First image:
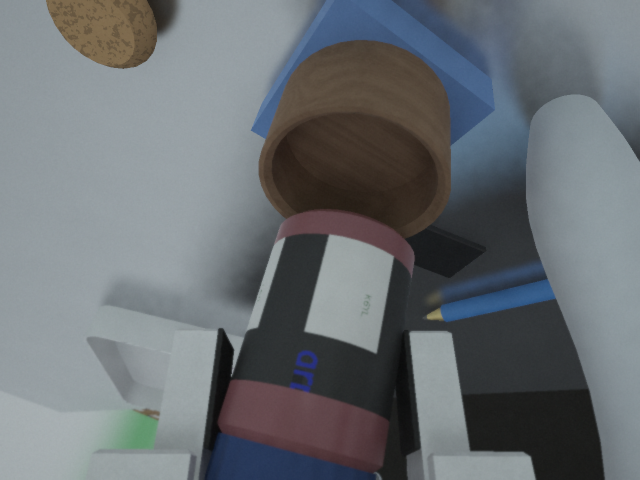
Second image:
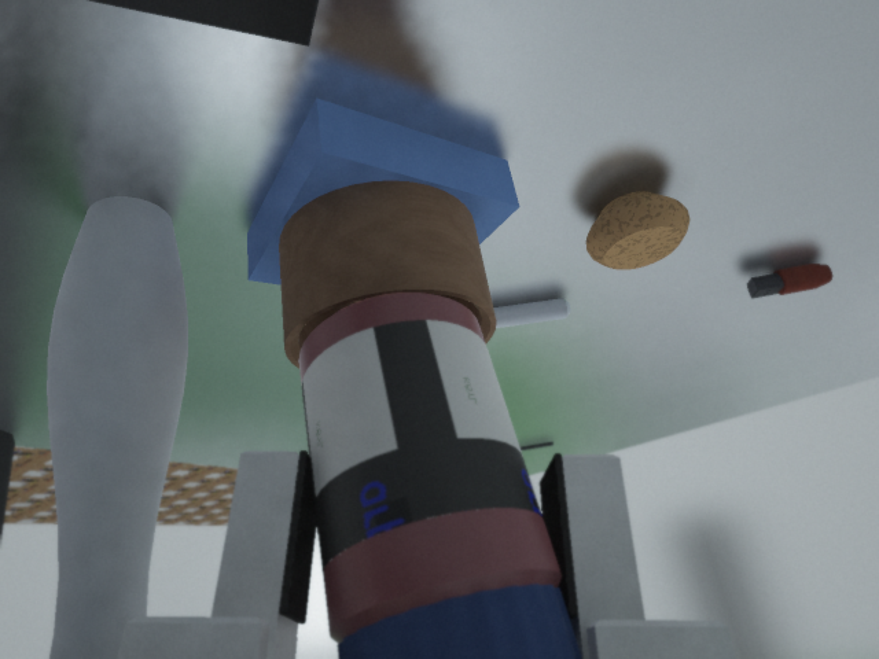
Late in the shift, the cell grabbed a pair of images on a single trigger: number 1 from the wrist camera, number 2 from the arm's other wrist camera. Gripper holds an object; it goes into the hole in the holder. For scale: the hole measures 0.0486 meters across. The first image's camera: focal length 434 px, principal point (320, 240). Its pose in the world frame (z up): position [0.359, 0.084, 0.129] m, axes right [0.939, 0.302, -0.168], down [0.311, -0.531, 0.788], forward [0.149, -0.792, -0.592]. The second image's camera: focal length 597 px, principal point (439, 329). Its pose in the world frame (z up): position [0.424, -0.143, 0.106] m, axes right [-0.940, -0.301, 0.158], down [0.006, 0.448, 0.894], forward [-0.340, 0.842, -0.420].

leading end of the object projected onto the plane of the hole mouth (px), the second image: (386, 314)
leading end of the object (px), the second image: (390, 345)
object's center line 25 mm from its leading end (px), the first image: (328, 319)
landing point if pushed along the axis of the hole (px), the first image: (349, 223)
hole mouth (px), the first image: (351, 187)
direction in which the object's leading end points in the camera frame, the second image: [-0.22, -0.80, 0.56]
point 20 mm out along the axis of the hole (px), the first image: (342, 241)

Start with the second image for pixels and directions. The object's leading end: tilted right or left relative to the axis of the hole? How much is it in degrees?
3.8° left

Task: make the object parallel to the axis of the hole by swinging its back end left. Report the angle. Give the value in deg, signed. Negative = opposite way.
3.8
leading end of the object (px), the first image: (346, 243)
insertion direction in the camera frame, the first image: [0.17, -0.79, 0.59]

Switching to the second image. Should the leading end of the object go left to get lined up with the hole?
no
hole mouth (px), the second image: (392, 342)

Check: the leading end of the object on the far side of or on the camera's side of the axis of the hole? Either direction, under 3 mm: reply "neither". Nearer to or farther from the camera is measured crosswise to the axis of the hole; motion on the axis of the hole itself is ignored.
camera's side

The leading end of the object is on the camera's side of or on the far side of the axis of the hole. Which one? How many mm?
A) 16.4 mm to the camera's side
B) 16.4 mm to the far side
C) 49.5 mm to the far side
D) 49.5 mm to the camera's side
A
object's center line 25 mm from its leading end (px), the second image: (411, 441)

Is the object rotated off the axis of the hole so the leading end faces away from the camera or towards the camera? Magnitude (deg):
9.8° away

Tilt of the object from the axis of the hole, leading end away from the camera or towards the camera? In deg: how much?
9.8° away
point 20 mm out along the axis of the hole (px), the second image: (402, 414)

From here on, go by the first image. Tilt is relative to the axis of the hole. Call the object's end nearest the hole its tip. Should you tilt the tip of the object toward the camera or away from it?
away

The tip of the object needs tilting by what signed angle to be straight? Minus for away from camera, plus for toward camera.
-9.9°
